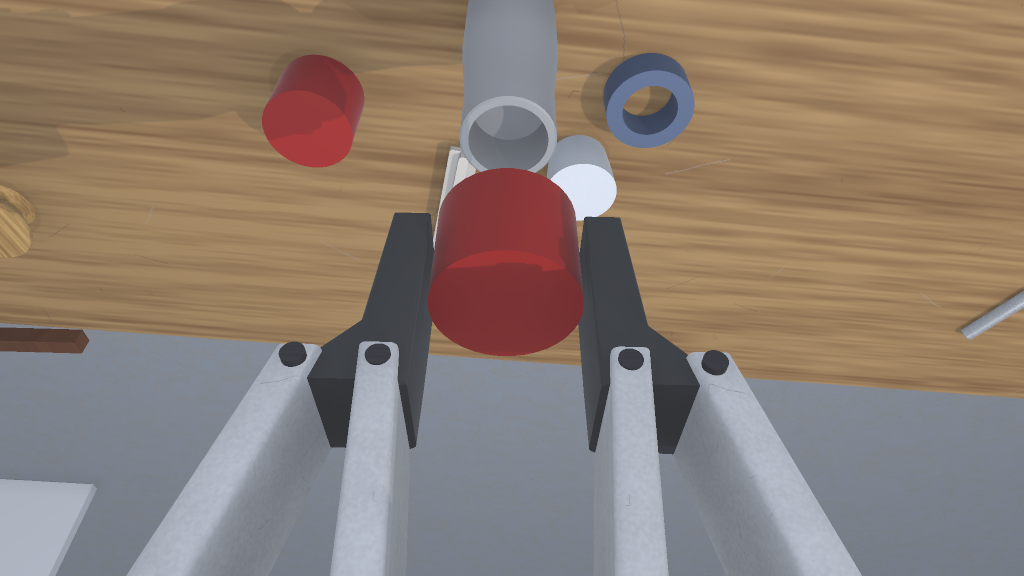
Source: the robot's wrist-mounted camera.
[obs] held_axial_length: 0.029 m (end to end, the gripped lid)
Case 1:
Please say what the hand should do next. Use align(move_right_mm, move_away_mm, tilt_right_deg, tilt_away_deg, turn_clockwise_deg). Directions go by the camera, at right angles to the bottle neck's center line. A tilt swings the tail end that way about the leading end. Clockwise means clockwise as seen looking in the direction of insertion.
align(-0.2, 0.0, 0, 0, 0)
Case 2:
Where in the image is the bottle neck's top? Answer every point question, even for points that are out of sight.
(508, 141)
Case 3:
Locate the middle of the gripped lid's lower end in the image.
(507, 224)
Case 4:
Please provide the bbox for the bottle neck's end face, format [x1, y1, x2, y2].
[461, 99, 555, 179]
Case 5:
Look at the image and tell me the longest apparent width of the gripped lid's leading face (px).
137 px
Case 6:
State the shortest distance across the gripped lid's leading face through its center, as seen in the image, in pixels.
105 px
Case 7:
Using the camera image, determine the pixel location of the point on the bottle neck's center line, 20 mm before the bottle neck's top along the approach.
(507, 182)
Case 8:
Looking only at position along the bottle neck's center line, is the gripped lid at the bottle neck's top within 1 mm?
No
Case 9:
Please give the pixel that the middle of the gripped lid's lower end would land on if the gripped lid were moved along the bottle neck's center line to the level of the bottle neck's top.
(508, 141)
